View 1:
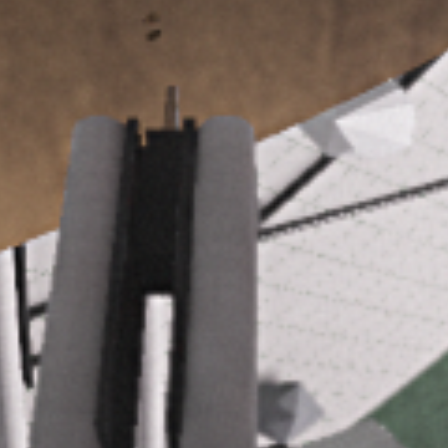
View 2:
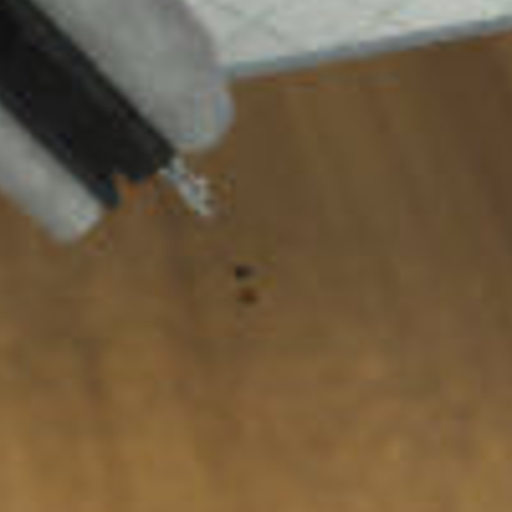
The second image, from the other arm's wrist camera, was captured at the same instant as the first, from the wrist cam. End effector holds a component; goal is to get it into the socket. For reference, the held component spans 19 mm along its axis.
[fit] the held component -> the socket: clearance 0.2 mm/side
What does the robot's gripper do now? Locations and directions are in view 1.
Swing the component's rear end 26.0 degrees right and 15.3 degrees away from the camera, pivoting on its tip. Shift the component 1.9 mm right and 0.8 mm away from the camera. Then slide it straight in.

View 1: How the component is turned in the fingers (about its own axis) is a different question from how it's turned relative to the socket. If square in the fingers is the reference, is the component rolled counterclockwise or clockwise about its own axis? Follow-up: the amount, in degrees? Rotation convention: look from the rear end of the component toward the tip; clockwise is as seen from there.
Can't tell exactly from this view: probably between 10.0 degrees clockwise and 22.0 degrees counterclockwise. A closer look or another angle would help.
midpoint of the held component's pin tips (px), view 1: (173, 98)
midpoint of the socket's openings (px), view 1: (153, 27)
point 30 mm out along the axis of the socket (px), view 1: (324, 279)
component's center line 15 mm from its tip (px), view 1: (163, 236)
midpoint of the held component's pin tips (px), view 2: (204, 203)
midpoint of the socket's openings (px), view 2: (244, 282)
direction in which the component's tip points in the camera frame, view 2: [0.52, 0.58, 0.62]
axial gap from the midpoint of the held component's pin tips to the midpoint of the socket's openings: 8.3 mm
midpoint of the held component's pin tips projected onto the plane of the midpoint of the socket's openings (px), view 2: (215, 286)
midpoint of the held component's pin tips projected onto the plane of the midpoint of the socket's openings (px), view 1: (132, 34)
